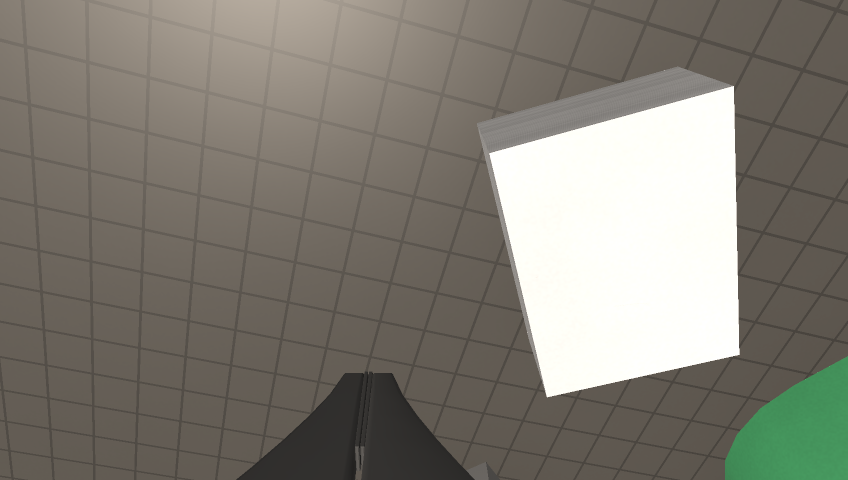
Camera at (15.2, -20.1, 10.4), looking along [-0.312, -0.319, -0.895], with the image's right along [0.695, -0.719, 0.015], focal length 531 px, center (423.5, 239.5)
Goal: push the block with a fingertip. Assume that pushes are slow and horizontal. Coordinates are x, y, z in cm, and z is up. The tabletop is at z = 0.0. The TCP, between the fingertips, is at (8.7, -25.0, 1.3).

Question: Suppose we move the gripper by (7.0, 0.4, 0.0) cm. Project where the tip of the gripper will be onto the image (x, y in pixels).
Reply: (613, 147)

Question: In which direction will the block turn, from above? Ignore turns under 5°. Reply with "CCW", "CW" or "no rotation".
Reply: CW
